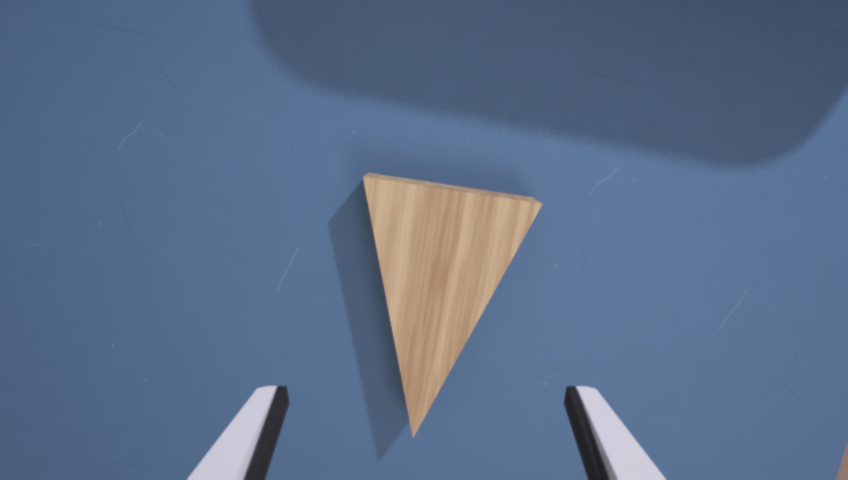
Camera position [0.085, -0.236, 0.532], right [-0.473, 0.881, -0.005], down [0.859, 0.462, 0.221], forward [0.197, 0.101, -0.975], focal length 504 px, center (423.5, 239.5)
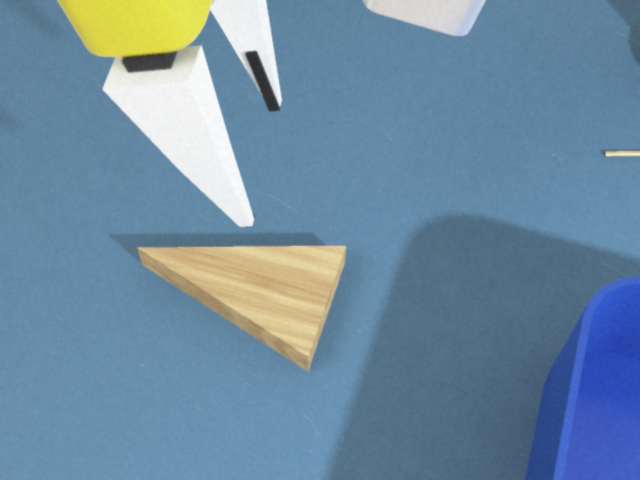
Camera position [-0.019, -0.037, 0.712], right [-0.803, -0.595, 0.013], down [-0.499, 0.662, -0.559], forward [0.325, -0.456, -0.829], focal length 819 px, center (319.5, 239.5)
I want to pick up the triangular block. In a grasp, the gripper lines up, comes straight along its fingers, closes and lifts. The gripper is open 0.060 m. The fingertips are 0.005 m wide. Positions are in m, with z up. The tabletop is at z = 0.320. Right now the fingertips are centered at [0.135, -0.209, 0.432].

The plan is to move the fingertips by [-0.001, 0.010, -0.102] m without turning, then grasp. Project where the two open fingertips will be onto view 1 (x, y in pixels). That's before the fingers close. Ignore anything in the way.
[376, 274] and [521, 274]

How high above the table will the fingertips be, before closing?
0.010 m

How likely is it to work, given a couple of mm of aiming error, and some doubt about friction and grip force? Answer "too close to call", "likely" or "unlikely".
likely
